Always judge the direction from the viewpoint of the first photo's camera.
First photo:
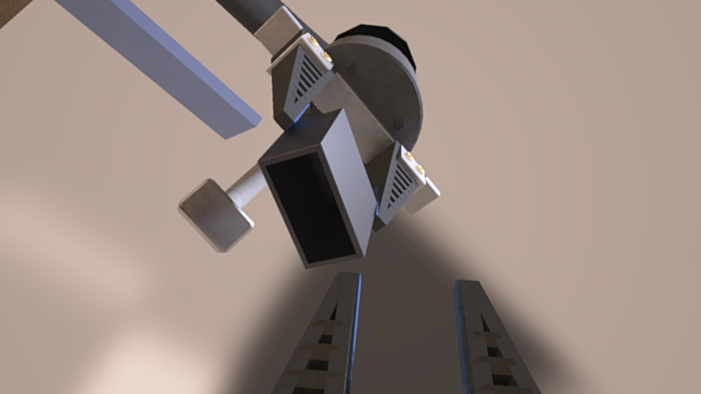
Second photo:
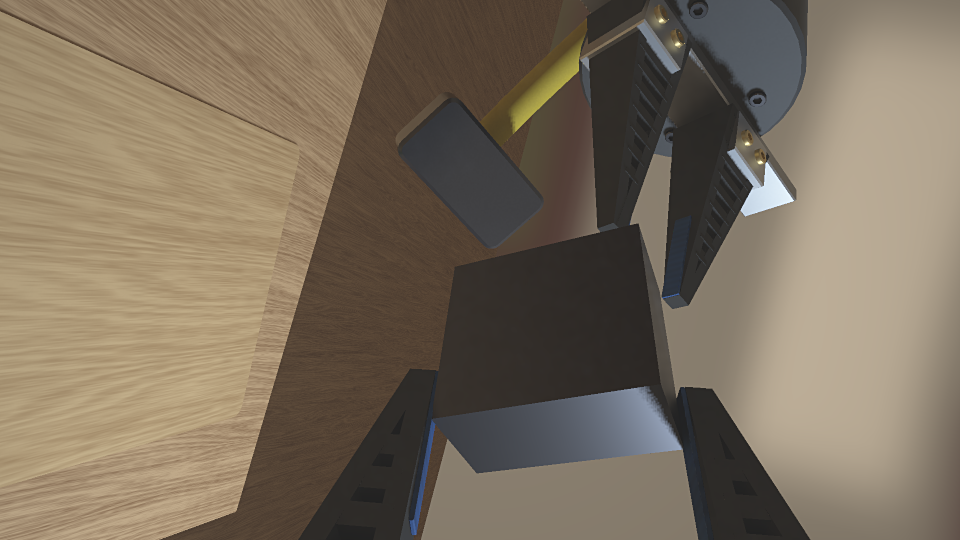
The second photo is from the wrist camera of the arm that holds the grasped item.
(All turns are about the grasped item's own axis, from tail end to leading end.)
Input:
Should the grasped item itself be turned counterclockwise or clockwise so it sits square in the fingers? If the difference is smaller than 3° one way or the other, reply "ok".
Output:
Counterclockwise
